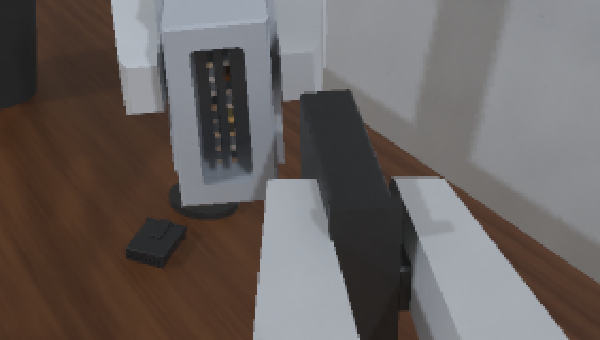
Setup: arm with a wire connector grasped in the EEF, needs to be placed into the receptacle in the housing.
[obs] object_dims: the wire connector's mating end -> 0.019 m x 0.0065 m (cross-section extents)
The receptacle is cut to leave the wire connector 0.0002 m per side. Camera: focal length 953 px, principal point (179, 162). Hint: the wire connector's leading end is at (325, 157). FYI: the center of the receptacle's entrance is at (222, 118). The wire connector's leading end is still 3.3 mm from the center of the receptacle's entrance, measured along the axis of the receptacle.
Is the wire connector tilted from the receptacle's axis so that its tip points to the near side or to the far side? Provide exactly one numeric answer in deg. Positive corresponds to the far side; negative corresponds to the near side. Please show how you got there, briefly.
Tip at (325, 157)
20 mm back along its center line: (351, 246)
If it were straight, that would be at (346, 241)
The difference has a component of 5.2 px to the far side
At about 7.66 px/mm, that's 5.2 / 7.66 = 0.7 mm
Its back end leans asin(0.7 / 20) = 2° that way, so its tip points to the near side
Final answer: -2
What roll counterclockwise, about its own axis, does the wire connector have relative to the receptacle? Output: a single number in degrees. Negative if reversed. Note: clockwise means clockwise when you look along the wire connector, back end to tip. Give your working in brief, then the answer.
Across its tip, its midline runs from (300, 159) to (351, 155)
Matched to the receptacle, that would run from (300, 159) to (351, 154)
So it's rolled about 1° clockwise
Final answer: -1
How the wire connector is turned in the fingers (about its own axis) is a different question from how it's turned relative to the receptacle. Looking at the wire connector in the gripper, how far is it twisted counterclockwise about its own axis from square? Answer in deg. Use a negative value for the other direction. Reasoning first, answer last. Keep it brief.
Across its tip, its midline runs from (300, 159) to (351, 155)
Square in the fingers, that would run from (300, 157) to (351, 157)
So it's rolled about 4° counterclockwise
Final answer: 4
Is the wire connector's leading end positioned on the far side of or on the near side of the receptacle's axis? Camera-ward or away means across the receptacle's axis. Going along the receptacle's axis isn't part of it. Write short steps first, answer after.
Tip at (325, 157), receptacle at (222, 118)
Gap along the axis ≈ 3.3 mm
Pushed straight in, it lands at (323, 145)
Its miss has a component of 40.8 px to the far side
Scale that way ≈ 6.89 px/mm
Offset = 40.8 / 6.89 = 5.9 mm
Final answer: Far side
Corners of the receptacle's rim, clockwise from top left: (189, 51), (243, 46), (254, 181), (203, 185)
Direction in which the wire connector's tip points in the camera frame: [-0.01, -0.49, 0.87]
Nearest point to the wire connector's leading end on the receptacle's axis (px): (223, 129)
